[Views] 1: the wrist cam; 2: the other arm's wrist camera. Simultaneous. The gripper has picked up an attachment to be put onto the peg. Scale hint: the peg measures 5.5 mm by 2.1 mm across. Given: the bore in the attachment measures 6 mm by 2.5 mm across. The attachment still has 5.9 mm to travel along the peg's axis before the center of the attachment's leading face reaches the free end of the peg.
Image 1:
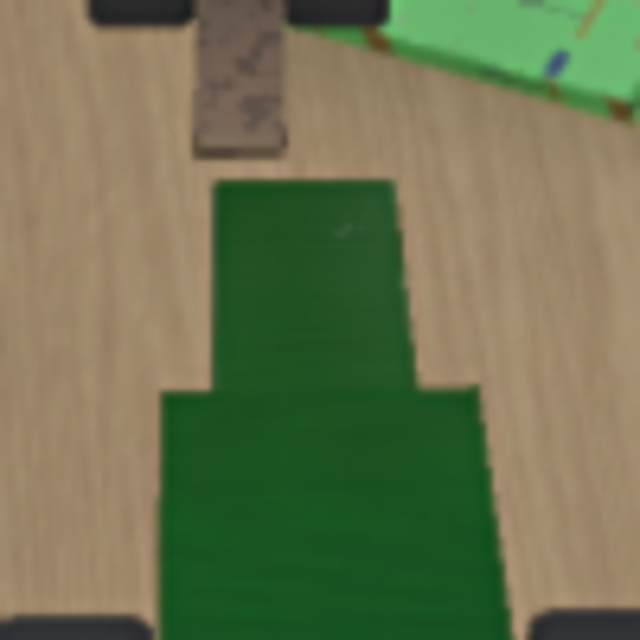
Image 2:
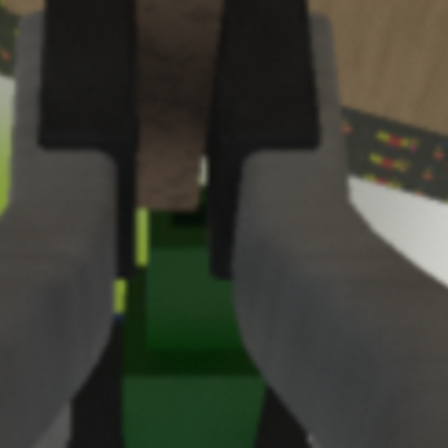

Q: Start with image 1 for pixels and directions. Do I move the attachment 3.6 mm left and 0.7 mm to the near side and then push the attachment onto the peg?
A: No. Swing the attachment's tail end 9 deg to the far side, pivoting on its leading end. Then make that move, and slide it straight on.
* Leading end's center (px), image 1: [303, 227]
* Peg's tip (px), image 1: [239, 153]
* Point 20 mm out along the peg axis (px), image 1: [241, 396]
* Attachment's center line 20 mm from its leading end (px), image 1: [316, 443]
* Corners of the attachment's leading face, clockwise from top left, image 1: [210, 178], [396, 175], [393, 276], [212, 279]
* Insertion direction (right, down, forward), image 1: [-0.02, -0.81, 0.59]
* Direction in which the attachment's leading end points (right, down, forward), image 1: [-0.03, -0.71, 0.70]
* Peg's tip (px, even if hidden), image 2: [166, 200]
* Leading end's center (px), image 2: [202, 215]
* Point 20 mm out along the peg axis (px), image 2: [161, 267]
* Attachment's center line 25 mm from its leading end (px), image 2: [194, 323]
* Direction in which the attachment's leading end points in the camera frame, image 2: [-0.01, -0.56, -0.83]
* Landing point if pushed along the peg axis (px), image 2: [205, 193]
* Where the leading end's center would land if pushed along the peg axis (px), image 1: [301, 161]

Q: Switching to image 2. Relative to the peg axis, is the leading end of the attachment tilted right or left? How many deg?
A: 1 deg left
